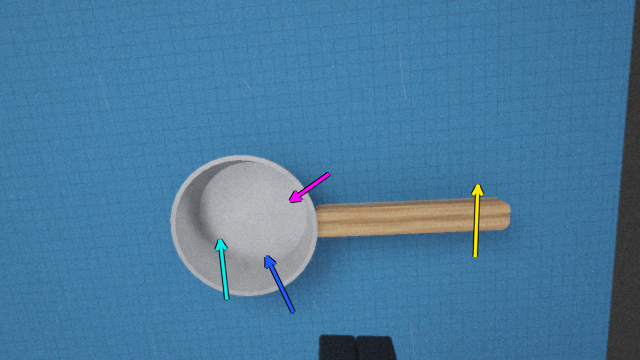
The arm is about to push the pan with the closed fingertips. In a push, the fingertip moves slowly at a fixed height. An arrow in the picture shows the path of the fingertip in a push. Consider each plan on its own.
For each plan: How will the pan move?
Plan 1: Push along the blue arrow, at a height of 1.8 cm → It slides, and turns clockwise by about 15° (seen from above).
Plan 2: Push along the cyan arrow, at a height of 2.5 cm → It slides, and turns clockwise by about 20° (seen from above).
